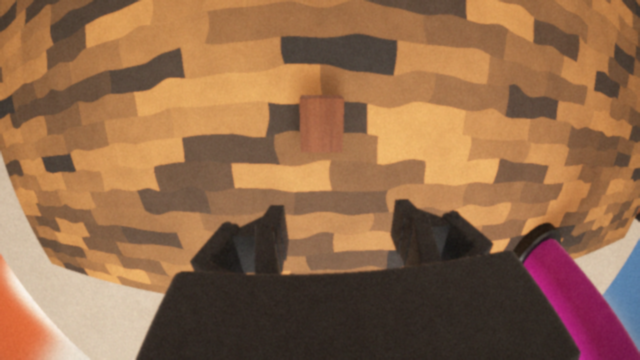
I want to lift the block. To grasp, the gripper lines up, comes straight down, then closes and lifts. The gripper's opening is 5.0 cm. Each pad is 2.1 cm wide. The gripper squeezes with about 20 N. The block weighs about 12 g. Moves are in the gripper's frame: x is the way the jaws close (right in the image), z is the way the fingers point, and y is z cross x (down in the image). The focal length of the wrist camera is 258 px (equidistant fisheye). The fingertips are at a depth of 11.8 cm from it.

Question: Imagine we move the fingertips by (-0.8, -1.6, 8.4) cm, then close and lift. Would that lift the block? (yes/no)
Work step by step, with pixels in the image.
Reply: Open fingertips: (284, 136) and (352, 133)
Their height above the table: 0.7 cm
Way in: clear.
The fingers overlap it by 1.1 cm from their tips.
Width at the pads: 3.0 cm
Once gripped, the pads press on it head-on.
Weight: about 12 g
Center of mass: (321, 123), 1.1 cm horizontally from the middle of where it's gripped
The pads can hold that.
Answer: yes

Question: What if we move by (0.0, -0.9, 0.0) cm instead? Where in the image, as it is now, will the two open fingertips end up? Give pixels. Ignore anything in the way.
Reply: (284, 206) and (394, 201)

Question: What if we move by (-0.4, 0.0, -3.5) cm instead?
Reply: (267, 280) and (404, 272)

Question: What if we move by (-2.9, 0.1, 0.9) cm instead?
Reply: (232, 215) and (329, 212)
